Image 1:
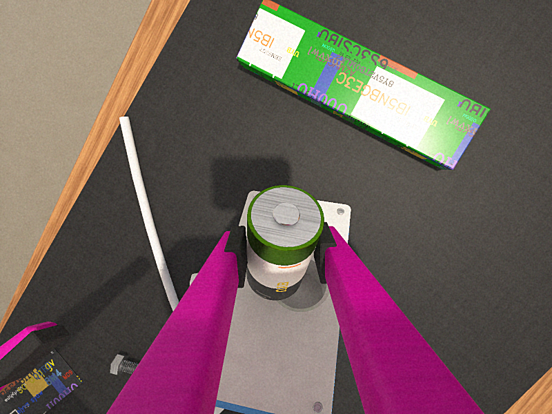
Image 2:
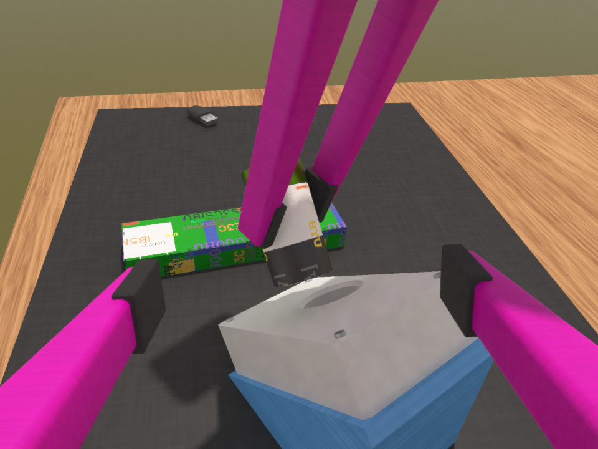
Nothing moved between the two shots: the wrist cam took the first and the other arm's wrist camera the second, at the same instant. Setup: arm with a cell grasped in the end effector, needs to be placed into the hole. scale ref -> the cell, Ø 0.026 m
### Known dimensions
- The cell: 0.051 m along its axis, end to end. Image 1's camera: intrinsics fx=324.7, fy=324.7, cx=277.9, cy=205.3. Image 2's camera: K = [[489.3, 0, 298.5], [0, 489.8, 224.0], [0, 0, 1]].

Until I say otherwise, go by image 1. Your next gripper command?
Swing the cell's back end 6.5 degrees left, pivoting on its tip. Move the cell 12 mm right and 1 mm to the far side. Then slide it straight in.
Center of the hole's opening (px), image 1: [299, 280]
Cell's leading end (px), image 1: [274, 272]
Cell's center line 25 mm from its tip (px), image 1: [279, 248]
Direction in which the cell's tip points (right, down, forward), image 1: [-0.09, 0.56, 0.83]
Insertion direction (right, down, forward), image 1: [0.03, 0.54, 0.84]
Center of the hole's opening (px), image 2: [330, 293]
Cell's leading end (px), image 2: [303, 278]
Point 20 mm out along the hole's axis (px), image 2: [314, 251]
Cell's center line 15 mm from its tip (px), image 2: [293, 244]
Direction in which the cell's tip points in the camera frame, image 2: [0.28, 0.96, -0.02]
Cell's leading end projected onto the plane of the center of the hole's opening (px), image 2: [313, 304]
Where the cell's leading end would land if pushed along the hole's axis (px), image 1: [275, 281]

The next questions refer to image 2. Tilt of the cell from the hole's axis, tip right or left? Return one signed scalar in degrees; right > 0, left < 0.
-4.3

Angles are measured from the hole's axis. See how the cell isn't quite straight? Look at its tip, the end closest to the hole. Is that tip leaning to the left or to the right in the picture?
Left
